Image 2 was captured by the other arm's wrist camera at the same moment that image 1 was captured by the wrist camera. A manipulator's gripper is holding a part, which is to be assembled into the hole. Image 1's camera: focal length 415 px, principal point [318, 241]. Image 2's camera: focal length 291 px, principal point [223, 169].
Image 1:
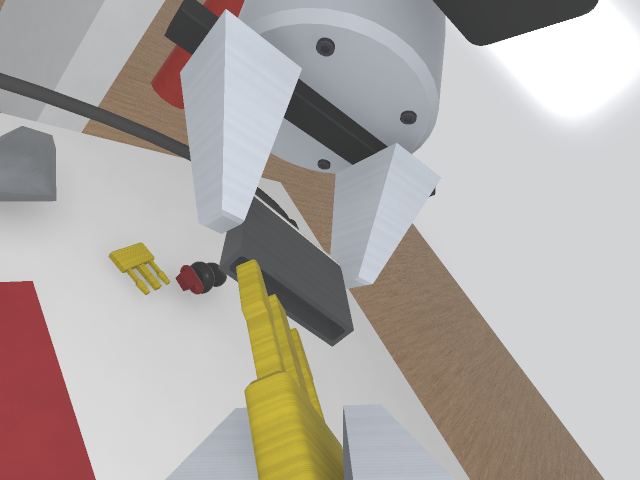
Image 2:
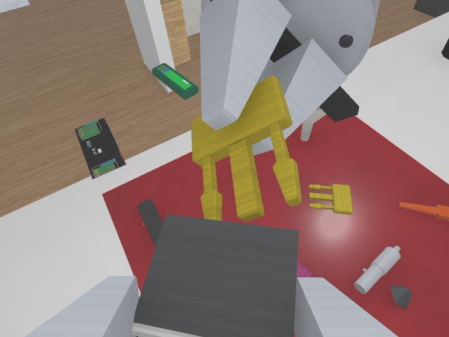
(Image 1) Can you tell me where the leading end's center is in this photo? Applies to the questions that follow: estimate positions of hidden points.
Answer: [270, 304]
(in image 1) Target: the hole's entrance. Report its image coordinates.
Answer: [290, 301]
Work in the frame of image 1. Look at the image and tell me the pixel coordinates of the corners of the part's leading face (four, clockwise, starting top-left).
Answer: [235, 266], [254, 258], [299, 334], [283, 340]
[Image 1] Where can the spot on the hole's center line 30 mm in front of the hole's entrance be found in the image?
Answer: [293, 413]
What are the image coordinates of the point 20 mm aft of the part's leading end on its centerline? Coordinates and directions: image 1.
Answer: [291, 384]
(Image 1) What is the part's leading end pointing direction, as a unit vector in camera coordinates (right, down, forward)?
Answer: [-0.27, -0.65, 0.71]
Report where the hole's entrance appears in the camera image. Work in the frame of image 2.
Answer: [230, 227]
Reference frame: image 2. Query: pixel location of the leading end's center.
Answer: [251, 217]
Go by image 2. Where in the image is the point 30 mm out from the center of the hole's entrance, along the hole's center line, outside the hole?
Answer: [245, 144]
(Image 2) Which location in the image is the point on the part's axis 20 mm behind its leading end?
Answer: [242, 161]
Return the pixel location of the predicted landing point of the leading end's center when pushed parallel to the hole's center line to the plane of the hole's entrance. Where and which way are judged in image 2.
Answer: [249, 231]
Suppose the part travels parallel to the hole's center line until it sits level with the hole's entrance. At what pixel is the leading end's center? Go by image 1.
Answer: [271, 292]
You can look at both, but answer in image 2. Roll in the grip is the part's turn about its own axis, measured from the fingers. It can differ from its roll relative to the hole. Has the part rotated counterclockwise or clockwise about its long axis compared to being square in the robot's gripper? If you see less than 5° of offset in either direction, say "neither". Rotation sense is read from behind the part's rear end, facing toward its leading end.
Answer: counterclockwise
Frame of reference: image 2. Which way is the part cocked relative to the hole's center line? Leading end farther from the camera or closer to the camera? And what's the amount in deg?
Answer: 1° closer
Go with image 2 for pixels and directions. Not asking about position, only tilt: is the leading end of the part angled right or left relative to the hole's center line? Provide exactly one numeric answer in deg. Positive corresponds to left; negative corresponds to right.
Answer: -16
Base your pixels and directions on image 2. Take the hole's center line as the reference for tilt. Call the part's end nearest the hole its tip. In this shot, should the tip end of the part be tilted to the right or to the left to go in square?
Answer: It should be tilted to the left.
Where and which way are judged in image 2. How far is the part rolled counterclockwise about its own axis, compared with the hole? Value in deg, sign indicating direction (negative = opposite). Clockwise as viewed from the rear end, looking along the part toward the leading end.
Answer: -27
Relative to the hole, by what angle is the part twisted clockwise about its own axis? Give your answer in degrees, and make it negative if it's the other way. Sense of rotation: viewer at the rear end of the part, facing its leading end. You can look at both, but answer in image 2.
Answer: 27
